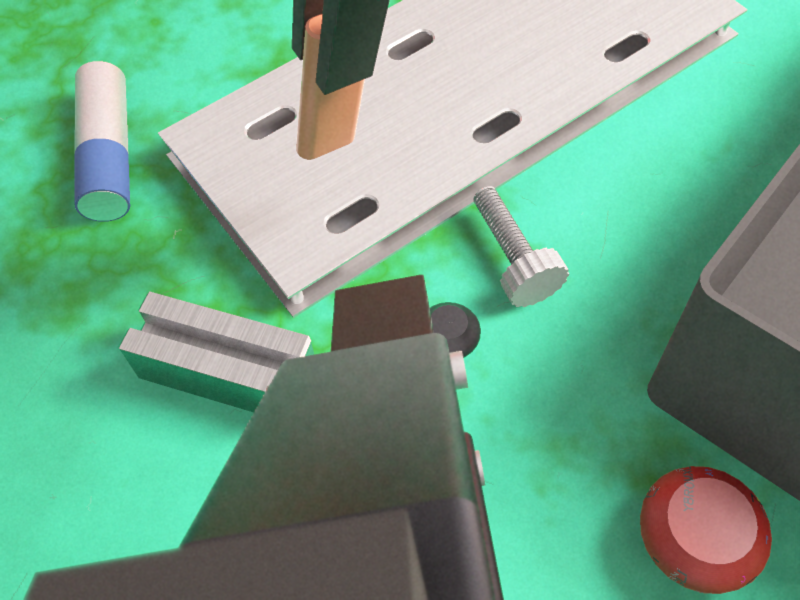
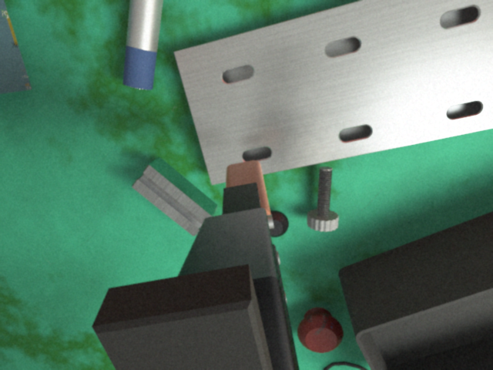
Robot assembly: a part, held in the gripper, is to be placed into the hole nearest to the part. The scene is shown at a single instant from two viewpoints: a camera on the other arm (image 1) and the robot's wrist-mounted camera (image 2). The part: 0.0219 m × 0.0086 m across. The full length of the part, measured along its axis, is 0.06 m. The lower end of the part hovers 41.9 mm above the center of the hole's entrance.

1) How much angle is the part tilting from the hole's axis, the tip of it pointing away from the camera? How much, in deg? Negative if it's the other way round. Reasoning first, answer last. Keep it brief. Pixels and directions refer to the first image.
If it were straight, the part would be seen about 41° from end-on
It's seen about 36° from end-on
Its tail end leans 41 - 36 = 5° closer to the camera, so its tip points farther from the camera
=> 5

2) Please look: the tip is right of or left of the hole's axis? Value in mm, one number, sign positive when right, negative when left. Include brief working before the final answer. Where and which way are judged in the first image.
Tip at [325, 143], hole at [351, 213]
Gap along the axis ≈ 41.9 mm
Pushed straight in, it lands at [337, 215]
Its miss has a component of 14.5 px left
Scale that way ≈ 2.62 px/mm
Offset = 14.5 / 2.62 = 5.5 mm
=> -5.5

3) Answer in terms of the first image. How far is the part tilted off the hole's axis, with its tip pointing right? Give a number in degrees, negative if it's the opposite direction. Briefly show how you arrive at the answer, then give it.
Tip at [325, 143]
20 mm back along its center line: [330, 106]
If it were straight, that would be at [318, 103]
The difference has a component of 10.6 px right
At about 3.1 px/mm, that's 10.6 / 3.1 = 3.4 mm
Its tail end leans asin(3.4 / 20) = 10° that way, so its tip points left
=> -10

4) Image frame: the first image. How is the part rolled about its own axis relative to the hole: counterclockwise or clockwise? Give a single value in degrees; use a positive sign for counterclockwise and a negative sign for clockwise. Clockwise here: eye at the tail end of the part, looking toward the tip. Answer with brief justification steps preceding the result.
Across its tip, its midline runs from [300, 154] to [350, 133]
Matched to the hole, that would run from [300, 155] to [349, 131]
So it's rolled about 4° clockwise
=> -4
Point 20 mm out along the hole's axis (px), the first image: [347, 181]
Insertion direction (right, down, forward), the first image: [0.04, 0.50, 0.86]
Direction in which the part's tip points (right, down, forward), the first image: [-0.15, 0.44, 0.89]
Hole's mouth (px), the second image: [256, 154]
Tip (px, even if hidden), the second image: [243, 168]
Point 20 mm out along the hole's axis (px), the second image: [254, 161]
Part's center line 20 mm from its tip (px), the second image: [244, 182]
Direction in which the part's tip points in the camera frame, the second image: [-0.04, -0.45, 0.89]
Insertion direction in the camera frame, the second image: [0.10, -0.32, 0.94]
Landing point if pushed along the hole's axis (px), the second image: [249, 152]

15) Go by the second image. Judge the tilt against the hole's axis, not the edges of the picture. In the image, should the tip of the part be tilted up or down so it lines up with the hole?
down

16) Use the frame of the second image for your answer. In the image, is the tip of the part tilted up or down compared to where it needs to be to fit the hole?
up

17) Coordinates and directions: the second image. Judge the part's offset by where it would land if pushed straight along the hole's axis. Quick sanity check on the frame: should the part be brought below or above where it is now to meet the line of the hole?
Below

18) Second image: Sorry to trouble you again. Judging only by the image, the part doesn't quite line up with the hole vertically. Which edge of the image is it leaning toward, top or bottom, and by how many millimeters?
Top, 1.7 mm
